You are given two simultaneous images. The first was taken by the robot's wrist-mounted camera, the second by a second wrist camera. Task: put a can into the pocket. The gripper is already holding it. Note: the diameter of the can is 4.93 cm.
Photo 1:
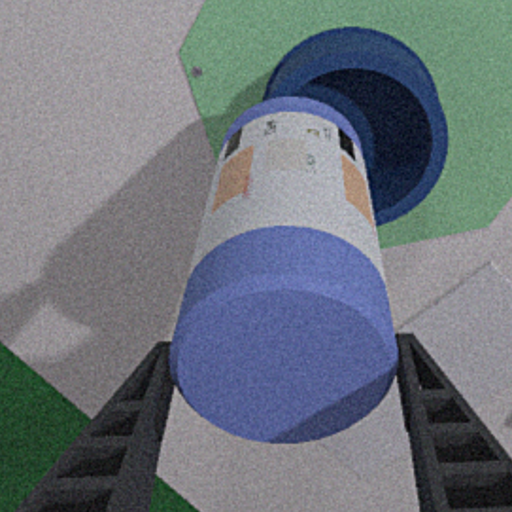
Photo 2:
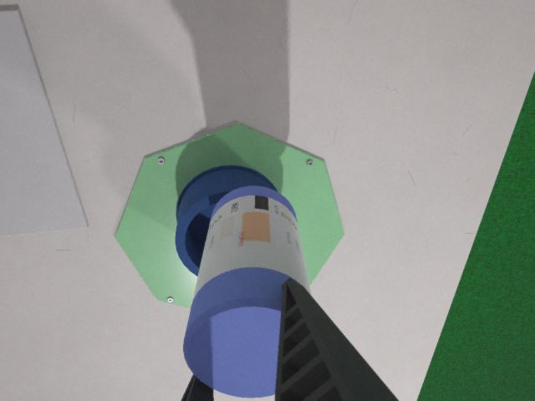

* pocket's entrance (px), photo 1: (352, 145)
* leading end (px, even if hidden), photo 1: (291, 159)
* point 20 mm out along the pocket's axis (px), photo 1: (354, 168)
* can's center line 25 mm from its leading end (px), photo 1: (290, 198)
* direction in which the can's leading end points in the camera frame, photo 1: [-0.03, -0.45, 0.89]
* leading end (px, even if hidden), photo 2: (253, 223)
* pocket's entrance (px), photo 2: (232, 241)
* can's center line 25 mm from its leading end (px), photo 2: (253, 247)
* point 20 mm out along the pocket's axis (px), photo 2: (234, 261)
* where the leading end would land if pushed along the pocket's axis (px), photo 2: (252, 215)
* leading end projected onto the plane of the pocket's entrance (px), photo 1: (293, 149)

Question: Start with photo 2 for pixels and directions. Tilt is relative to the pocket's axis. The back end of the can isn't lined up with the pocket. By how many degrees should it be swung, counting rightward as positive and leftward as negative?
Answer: +6°

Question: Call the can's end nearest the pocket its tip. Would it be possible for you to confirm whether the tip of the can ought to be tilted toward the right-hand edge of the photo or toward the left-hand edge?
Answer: It ought to be tilted toward the left-hand edge.

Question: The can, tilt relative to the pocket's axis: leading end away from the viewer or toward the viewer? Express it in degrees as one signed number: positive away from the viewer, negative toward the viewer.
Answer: 2

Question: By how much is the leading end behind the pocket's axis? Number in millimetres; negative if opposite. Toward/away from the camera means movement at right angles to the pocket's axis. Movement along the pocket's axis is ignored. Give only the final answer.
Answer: -16.5

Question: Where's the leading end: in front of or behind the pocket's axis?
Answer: in front
